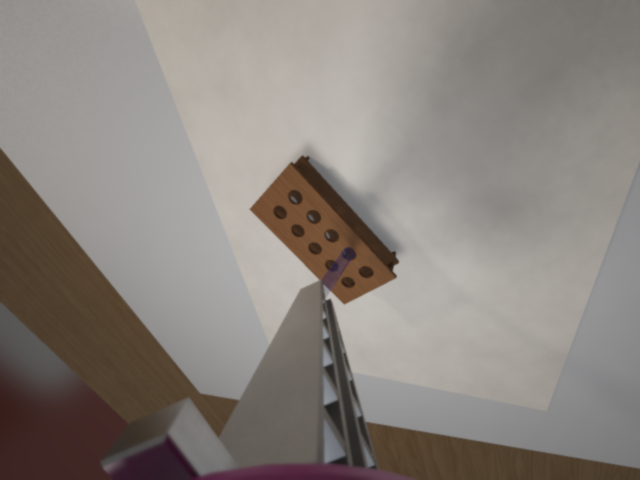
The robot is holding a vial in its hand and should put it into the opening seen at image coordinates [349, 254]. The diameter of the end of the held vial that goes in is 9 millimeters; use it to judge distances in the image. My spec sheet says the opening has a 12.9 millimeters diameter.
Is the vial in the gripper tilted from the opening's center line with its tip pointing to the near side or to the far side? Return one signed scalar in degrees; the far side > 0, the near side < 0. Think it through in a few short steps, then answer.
If it were straight, the vial would be seen about 35° from end-on
It's seen about 31° from end-on
Its rear end leans 35 - 31 = 4° to the near side, so its tip points to the far side
=> 4

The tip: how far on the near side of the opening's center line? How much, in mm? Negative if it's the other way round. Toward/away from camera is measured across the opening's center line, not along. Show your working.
Tip at (349, 251), opening at (349, 254)
Gap along the axis ≈ 10.3 mm
Pushed straight in, it lands at (352, 245)
Its miss has a component of 10.1 px to the near side
Scale that way ≈ 0.96 px/mm
Offset = 10.1 / 0.96 = 10.5 mm
=> 10.5

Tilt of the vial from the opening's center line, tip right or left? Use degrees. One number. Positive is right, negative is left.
5

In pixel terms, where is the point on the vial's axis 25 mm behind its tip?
(339, 265)

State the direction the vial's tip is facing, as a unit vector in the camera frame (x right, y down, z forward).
[0.39, -0.39, 0.83]
